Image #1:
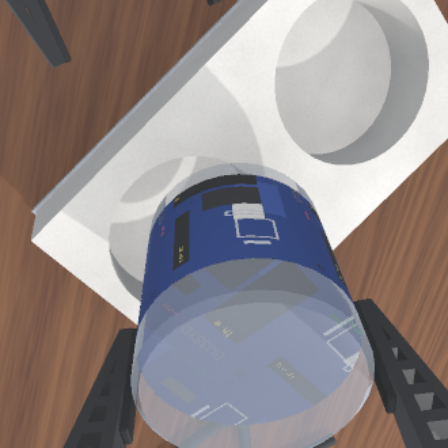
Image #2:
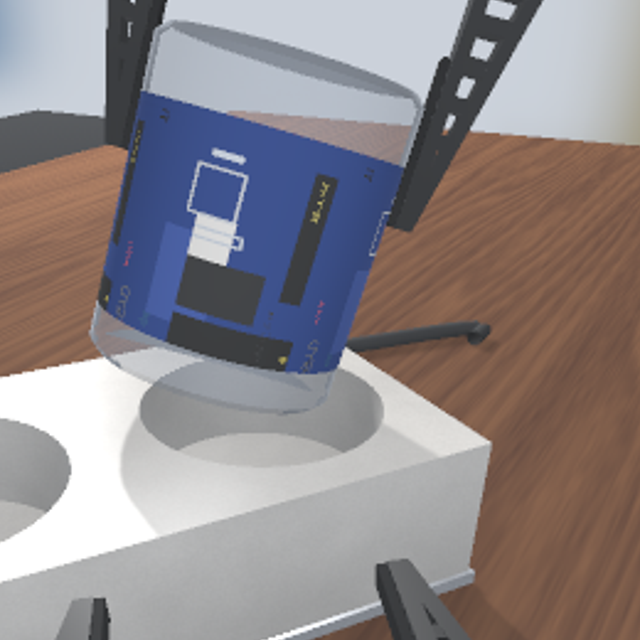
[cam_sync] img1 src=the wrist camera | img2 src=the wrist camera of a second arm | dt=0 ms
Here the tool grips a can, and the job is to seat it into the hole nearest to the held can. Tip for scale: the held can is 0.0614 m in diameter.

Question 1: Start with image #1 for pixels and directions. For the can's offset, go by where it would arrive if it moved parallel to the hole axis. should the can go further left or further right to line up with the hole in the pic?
further left
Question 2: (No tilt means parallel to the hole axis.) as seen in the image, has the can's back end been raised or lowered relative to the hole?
it's been lowered.
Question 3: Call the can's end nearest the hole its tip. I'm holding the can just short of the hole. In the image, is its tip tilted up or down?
Up
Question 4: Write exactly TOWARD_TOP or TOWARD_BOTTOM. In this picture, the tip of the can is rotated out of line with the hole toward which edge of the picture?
TOWARD_TOP
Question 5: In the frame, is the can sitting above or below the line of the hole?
Above
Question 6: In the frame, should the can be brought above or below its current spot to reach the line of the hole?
Below
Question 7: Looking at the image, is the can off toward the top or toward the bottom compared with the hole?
It's off toward the top of the image.
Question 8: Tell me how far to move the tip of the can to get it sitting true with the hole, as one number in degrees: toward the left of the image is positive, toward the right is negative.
12.5°
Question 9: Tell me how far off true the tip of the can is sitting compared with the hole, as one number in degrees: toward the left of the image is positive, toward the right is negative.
-12.5°
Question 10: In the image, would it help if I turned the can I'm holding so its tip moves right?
No
